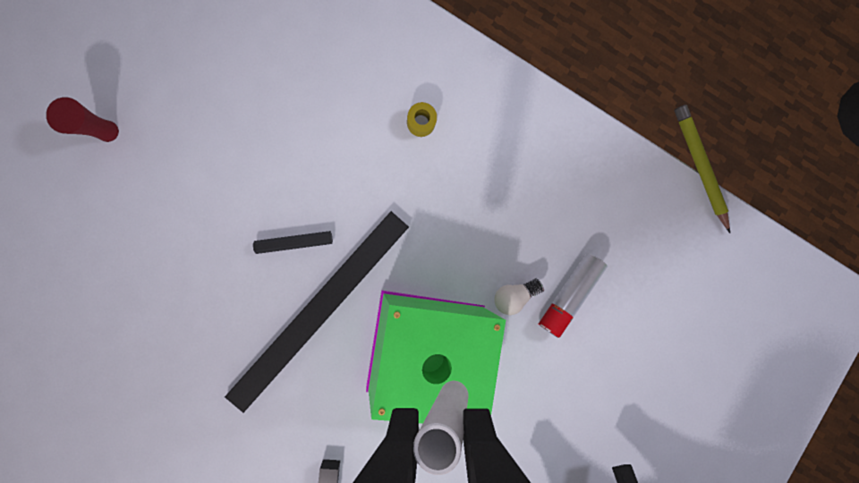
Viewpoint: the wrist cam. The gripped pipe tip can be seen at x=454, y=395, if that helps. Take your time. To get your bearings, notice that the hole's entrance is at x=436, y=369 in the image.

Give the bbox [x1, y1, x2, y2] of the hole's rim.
[422, 354, 451, 384]
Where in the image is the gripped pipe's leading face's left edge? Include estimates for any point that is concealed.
x=440, y=395
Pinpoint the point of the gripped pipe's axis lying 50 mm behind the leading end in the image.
x=447, y=417
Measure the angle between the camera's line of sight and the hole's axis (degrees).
22°
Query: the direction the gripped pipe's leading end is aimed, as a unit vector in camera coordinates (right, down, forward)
[0.13, 0.19, 0.97]
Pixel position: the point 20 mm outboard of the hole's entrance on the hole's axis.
x=443, y=380
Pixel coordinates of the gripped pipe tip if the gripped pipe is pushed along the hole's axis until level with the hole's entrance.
x=436, y=367
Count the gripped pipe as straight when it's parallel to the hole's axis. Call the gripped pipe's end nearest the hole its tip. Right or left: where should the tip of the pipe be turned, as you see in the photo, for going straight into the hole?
left
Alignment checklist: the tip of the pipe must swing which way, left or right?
left
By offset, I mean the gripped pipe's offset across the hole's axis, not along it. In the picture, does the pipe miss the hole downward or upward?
It misses upward in the picture.
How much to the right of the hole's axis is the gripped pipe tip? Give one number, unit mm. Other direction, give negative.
0
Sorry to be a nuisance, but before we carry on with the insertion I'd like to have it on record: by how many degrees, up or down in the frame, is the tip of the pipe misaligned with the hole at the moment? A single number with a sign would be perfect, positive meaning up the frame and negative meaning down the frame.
-12°
